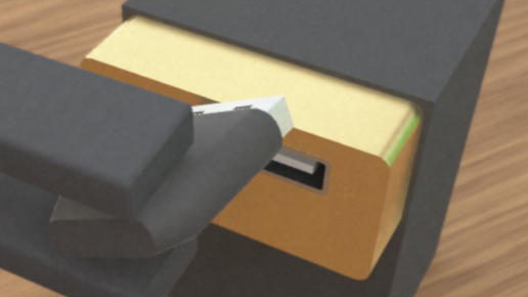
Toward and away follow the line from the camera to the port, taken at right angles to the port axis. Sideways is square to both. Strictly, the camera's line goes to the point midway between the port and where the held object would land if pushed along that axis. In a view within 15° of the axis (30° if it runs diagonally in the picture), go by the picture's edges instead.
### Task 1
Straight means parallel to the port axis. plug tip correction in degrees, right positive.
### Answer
-5
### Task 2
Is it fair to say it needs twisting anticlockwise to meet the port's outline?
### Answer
No
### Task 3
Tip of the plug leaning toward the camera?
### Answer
No
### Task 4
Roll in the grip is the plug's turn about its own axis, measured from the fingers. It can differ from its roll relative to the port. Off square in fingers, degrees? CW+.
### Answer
-28°
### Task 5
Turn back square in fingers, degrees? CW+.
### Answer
+28°
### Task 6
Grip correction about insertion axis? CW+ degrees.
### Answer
+28°
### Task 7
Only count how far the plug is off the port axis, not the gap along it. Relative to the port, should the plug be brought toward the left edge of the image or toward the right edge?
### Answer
It should be brought toward the right edge.
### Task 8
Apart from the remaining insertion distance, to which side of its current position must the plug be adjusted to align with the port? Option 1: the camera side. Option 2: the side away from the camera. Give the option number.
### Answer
2
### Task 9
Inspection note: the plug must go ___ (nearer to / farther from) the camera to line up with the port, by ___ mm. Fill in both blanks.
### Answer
Farther from, 5.8 mm
